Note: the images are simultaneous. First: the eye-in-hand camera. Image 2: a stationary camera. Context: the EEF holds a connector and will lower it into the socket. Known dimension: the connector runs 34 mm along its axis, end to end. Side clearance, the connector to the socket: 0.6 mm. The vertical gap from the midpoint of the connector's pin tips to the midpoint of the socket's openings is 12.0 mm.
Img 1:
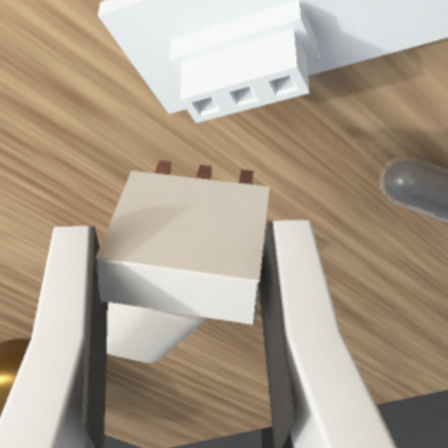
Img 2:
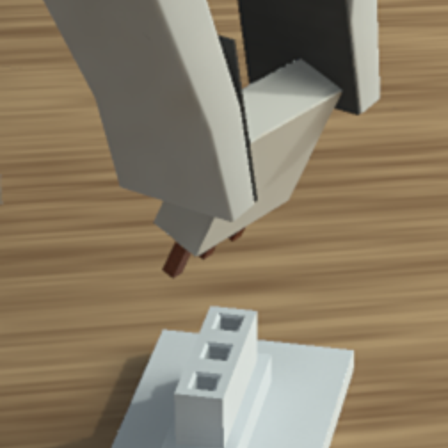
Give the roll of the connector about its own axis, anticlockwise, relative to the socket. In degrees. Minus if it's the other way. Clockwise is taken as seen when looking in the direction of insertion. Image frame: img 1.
-24
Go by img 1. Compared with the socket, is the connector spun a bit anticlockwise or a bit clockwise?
clockwise
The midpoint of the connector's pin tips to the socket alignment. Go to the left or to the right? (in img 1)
Right
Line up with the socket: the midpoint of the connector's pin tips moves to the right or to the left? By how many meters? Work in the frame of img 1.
Right, 0.007 m
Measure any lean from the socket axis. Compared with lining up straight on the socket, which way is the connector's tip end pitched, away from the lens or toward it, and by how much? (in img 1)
Away from the lens, 20°
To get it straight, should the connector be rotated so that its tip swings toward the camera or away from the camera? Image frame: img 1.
Toward the camera
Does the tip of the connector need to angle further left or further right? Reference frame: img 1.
Further left
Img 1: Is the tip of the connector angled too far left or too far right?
Too far right
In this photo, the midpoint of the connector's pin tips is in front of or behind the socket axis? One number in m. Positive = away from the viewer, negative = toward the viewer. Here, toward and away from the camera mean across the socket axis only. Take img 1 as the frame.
0.008
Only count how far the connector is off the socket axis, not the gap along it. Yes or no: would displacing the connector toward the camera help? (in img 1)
Yes
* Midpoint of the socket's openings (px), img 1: (243, 96)
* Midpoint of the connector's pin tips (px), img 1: (205, 170)
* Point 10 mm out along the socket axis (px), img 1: (244, 136)
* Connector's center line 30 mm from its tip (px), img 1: (179, 273)
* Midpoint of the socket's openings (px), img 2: (216, 351)
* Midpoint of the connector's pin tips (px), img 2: (202, 253)
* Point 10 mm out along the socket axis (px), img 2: (216, 301)
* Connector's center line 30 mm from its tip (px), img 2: (267, 118)
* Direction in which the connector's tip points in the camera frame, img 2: [-0.45, 0.75, 0.49]
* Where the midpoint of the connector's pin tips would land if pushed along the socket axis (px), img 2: (203, 312)
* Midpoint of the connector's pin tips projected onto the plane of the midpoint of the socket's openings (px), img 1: (206, 122)
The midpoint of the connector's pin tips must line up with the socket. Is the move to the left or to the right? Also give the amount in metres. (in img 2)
Right, 0.002 m
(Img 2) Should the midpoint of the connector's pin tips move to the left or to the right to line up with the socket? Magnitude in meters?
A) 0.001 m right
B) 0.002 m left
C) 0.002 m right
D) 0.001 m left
C
